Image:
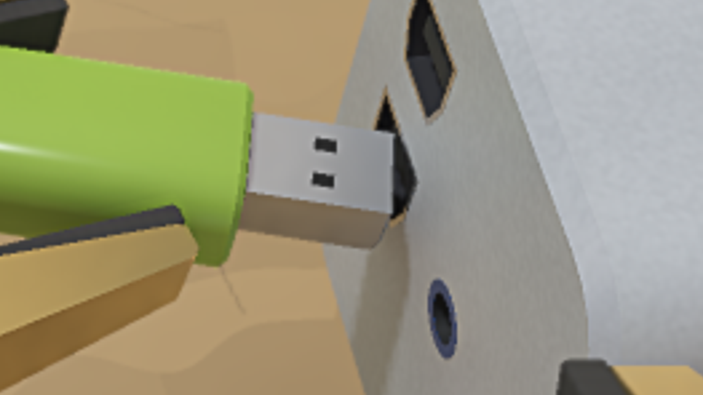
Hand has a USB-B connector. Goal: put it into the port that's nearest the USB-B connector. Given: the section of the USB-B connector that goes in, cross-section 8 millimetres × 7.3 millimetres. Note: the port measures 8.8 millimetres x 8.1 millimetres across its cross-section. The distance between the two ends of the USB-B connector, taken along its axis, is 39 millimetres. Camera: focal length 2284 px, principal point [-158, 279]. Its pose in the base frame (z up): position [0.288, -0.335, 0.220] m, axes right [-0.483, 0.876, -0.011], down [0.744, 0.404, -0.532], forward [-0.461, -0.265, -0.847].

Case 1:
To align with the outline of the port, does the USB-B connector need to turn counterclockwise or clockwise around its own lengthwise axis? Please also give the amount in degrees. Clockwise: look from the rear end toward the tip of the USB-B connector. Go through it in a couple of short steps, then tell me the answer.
Across its tip, its midline runs from [382, 238] to [386, 159]
Matched to the port, that would run from [382, 238] to [386, 159]
So it's rolled about 0°
=> 0 degrees
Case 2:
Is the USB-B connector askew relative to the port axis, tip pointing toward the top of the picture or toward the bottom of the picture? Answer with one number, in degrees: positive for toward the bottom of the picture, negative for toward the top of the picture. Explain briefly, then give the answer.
Tip at [384, 198]
30 mm back along its center line: [22, 143]
If it were straight, that would be at [24, 243]
The difference has a component of 100.8 px toward the top of the picture
At about 12.16 px/mm, that's 100.8 / 12.16 = 8.3 mm
Its rear end leans asin(8.3 / 30) = 16° that way, so its tip points toward the bottom of the picture
=> 16
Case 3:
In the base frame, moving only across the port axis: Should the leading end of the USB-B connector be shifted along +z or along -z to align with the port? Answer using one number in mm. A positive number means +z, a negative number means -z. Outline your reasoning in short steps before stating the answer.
Move toward the bottom of the picture ≈ -2.8 mm, along [0.67, 0.51, -0.54]
Move to the far side ≈ 1.6 mm, along [-0.43, -0.33, -0.84]
z: -2.8 × -0.54 + 1.6 × -0.84 = 0.2 mm
=> 0.2
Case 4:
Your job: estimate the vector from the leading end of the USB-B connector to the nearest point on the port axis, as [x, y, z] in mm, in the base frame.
[-2.6, -1.9, 0.1]
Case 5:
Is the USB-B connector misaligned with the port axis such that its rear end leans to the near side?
no
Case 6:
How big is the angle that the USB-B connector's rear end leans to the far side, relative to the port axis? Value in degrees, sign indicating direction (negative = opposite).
8
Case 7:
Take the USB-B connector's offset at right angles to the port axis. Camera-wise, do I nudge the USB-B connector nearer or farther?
farther
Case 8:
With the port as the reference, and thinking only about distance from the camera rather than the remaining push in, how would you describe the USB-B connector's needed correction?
Further from the camera
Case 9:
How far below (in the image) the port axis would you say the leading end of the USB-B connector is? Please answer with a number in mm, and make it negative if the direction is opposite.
2.8
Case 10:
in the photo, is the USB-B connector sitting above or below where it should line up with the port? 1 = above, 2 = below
2
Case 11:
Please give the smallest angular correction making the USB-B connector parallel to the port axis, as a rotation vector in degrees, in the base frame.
[2, 1, 18]
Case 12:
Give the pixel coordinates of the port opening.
[391, 164]
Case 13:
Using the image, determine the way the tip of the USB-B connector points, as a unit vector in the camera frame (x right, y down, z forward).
[0.99, 0.16, -0.07]
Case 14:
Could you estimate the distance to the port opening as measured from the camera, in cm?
19.5 cm
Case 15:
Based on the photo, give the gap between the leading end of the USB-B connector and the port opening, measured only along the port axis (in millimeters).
1.4
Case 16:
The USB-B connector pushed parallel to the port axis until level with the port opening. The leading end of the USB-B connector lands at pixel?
[401, 196]
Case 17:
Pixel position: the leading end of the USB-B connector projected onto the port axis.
[374, 166]
